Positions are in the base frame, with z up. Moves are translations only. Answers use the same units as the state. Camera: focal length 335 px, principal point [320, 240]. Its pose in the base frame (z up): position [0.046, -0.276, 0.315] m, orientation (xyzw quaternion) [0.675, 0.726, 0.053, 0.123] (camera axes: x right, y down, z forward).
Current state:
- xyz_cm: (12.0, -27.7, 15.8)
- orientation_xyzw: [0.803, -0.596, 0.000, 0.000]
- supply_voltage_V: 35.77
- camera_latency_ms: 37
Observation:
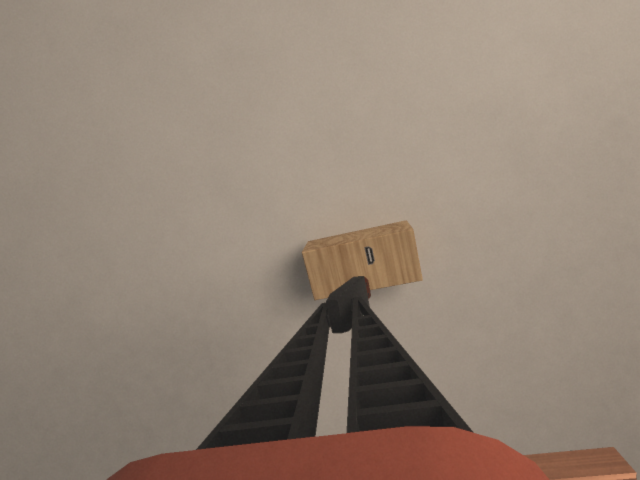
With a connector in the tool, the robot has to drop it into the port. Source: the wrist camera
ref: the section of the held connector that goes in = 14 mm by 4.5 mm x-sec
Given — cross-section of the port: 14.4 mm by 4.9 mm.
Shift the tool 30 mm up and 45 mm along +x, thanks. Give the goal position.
(16.5, -27.7, 18.8)

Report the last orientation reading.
[0.803, -0.596, 0.000, 0.000]
